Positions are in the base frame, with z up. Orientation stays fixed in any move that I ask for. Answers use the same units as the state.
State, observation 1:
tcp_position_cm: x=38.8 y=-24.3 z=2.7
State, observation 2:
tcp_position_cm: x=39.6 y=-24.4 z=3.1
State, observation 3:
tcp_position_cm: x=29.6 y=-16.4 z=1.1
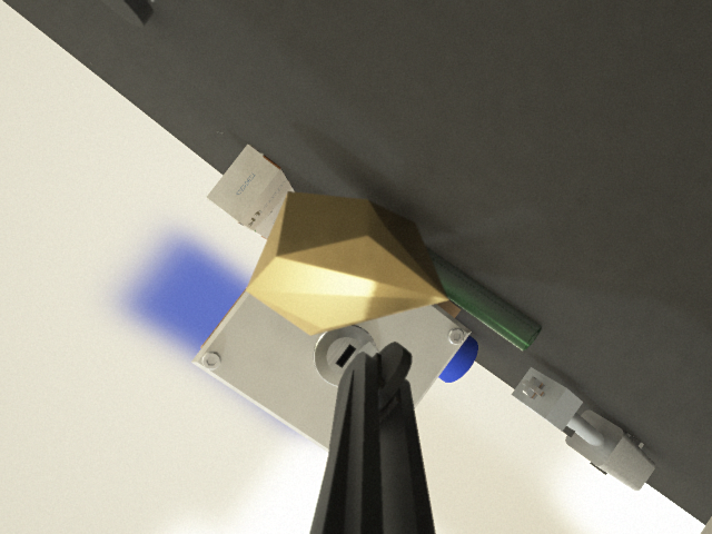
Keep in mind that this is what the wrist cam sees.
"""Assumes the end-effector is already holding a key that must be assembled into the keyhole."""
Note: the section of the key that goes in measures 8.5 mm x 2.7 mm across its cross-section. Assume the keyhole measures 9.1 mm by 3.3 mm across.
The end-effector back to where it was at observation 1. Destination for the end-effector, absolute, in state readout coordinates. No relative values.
x=38.8 y=-24.3 z=2.7

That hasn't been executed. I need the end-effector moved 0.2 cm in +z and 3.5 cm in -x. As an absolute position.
x=26.1 y=-16.4 z=1.3
